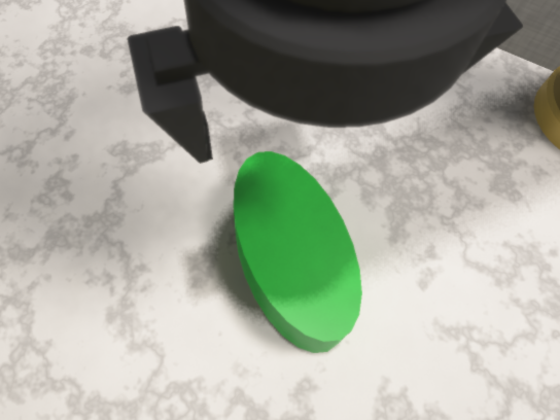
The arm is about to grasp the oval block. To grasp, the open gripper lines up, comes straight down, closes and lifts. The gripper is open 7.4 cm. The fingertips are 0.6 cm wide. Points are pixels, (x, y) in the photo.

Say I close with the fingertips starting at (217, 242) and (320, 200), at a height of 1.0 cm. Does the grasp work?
Yes
